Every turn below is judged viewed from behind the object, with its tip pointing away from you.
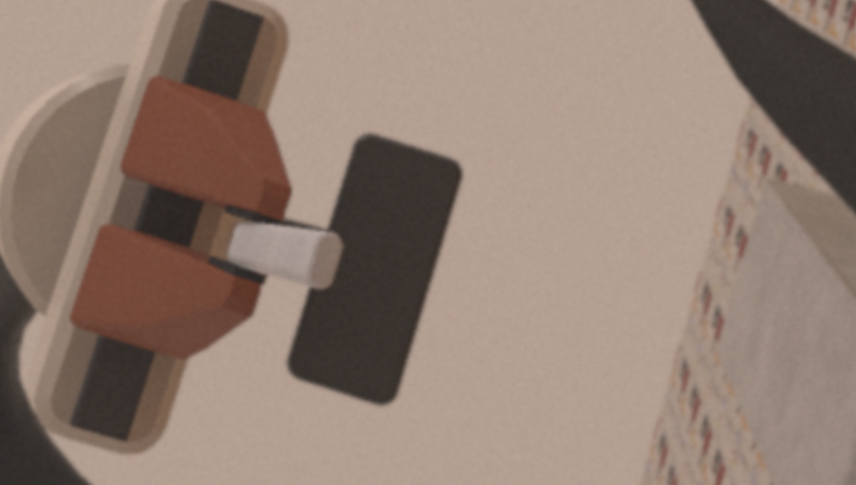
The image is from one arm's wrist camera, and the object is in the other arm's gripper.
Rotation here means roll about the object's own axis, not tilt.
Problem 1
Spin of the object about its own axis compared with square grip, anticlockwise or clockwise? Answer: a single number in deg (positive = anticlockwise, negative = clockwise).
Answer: 0
